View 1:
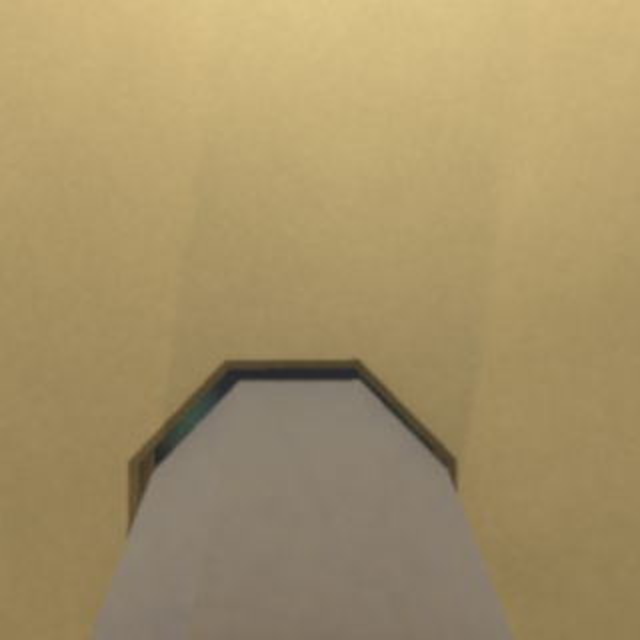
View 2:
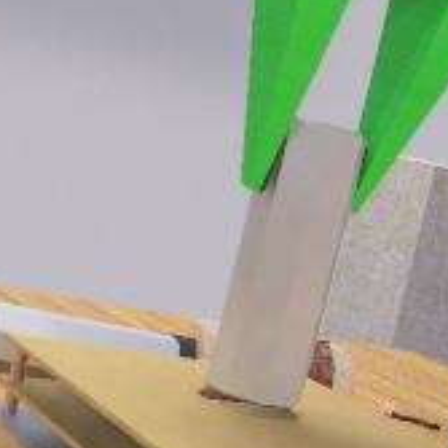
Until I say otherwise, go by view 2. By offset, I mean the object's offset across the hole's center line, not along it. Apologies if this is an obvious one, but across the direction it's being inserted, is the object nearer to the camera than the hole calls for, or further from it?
further

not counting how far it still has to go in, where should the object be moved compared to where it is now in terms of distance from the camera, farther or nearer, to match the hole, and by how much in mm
nearer, 1.0 mm
